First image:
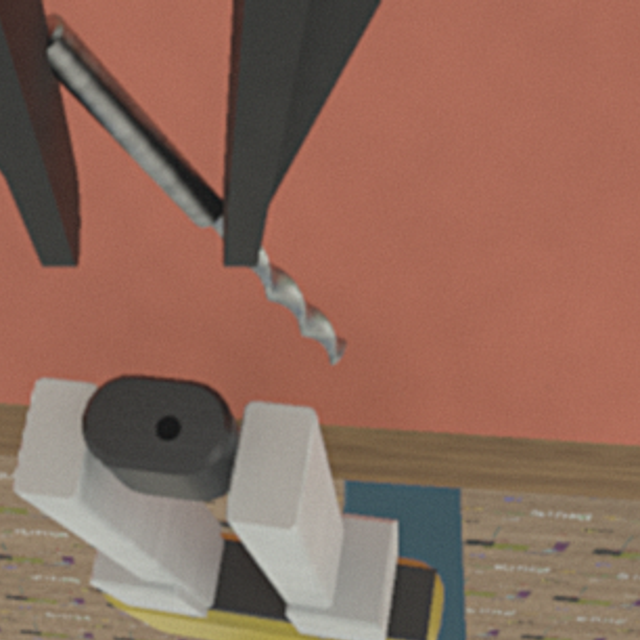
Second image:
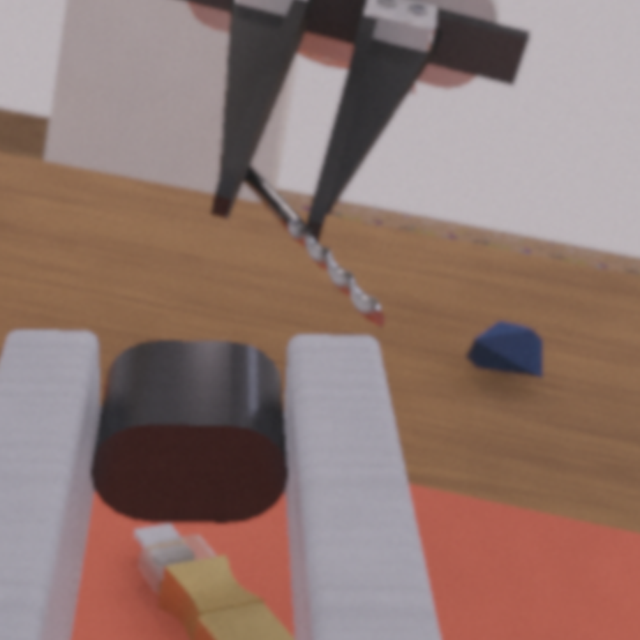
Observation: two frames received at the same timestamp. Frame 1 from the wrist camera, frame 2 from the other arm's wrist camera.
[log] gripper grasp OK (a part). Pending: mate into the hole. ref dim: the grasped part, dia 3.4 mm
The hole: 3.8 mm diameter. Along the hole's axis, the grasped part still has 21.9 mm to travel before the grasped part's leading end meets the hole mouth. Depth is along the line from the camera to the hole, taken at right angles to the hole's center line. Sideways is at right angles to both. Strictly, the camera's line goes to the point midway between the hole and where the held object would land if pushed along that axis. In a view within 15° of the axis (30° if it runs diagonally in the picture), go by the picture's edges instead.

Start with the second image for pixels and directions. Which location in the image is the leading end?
[379, 318]

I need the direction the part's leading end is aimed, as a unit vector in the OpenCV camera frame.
[0.35, 0.34, -0.87]

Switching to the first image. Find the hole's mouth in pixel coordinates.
[168, 428]

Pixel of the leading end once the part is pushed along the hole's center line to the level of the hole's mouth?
[347, 411]

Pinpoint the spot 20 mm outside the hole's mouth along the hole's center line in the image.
[133, 379]

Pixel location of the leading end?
[338, 352]

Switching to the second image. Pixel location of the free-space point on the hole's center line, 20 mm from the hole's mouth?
[214, 291]

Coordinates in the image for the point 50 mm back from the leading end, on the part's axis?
[256, 183]

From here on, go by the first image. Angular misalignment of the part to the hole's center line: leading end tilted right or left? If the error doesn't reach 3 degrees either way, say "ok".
Right

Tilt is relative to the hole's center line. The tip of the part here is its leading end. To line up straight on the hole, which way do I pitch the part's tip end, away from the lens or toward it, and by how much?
Away from the lens, 12.7°

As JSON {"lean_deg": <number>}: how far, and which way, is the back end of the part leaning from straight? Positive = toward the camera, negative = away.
{"lean_deg": -12.7}

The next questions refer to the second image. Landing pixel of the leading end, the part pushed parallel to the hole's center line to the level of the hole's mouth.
[401, 414]

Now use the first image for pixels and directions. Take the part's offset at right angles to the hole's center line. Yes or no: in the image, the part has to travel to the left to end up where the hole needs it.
Yes

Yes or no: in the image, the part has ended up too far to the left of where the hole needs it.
No

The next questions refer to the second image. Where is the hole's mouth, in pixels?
[211, 377]

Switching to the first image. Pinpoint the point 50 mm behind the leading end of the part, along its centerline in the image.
[88, 80]
